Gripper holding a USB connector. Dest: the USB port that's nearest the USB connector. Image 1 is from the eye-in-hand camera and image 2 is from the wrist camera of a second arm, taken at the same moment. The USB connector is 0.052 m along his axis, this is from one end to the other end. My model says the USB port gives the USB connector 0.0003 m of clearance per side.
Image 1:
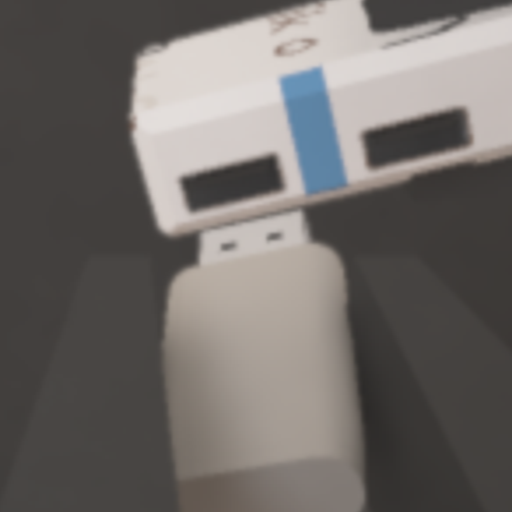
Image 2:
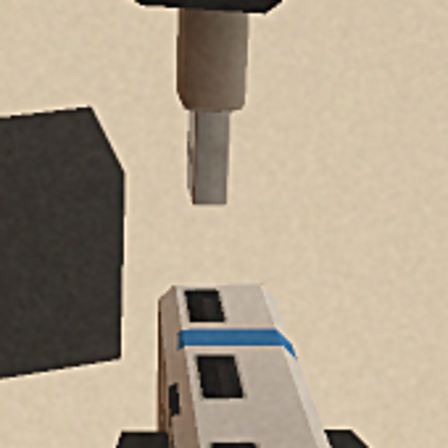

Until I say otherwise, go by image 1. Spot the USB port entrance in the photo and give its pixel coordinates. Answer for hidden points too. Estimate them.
(232, 183)
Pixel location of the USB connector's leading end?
(256, 237)
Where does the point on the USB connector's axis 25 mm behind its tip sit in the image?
(255, 343)
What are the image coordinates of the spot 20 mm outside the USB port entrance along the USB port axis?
(238, 249)
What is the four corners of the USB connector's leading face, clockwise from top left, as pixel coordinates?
(201, 231), (302, 209), (311, 243), (210, 265)
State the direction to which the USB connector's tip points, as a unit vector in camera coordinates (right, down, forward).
[0.14, -0.46, 0.88]
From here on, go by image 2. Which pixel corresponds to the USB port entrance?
(204, 305)
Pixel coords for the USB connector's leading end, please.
(206, 195)
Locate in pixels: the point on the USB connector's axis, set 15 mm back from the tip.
(210, 76)
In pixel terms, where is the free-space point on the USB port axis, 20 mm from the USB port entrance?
(210, 166)
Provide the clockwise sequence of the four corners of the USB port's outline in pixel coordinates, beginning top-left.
(184, 290), (217, 290), (225, 322), (189, 322)
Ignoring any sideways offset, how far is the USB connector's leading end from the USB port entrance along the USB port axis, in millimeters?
16.6 mm
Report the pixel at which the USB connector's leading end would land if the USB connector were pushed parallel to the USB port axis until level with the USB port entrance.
(201, 311)
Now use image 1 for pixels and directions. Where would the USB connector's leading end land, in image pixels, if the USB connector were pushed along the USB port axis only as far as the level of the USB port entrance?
(249, 183)
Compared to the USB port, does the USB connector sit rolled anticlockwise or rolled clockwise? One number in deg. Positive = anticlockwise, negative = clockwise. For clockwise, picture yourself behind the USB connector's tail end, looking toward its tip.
0
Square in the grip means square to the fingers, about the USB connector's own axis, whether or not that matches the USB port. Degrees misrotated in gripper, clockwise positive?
-16°
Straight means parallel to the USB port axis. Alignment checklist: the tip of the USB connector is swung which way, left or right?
right
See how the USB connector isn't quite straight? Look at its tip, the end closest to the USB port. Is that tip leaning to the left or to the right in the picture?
Right
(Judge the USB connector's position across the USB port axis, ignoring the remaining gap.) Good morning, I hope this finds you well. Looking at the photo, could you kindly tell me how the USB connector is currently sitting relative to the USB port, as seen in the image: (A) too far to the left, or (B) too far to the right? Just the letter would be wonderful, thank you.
B
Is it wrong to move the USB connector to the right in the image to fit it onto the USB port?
Yes
